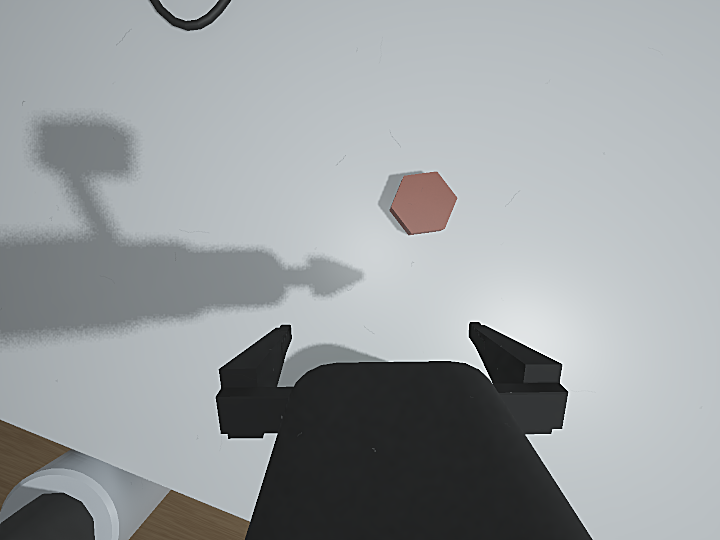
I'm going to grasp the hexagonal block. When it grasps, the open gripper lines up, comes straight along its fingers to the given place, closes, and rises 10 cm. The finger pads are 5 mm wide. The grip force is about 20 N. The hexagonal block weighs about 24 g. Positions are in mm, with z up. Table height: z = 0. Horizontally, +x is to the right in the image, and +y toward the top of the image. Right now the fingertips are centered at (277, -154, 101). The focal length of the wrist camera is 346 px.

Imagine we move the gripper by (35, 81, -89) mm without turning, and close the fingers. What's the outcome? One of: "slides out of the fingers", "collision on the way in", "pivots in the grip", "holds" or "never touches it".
holds
